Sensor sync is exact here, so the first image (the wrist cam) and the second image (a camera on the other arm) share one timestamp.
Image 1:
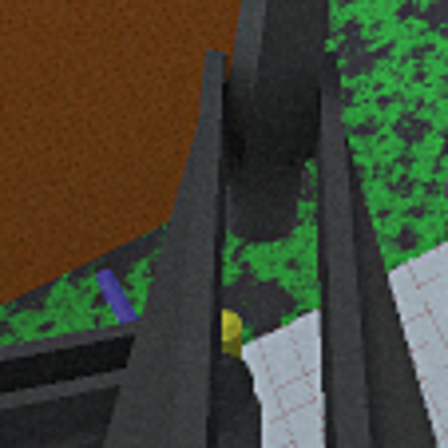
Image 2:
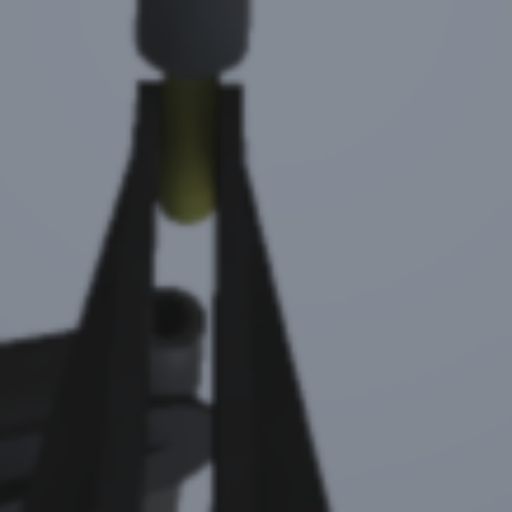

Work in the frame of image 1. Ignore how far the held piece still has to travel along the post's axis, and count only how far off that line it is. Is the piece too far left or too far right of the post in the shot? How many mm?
Right, 6 mm

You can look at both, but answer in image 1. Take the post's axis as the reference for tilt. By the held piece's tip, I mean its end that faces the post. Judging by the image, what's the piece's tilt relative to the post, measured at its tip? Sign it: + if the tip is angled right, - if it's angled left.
-5°

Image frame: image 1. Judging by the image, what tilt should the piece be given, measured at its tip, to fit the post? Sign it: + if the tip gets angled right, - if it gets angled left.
5°
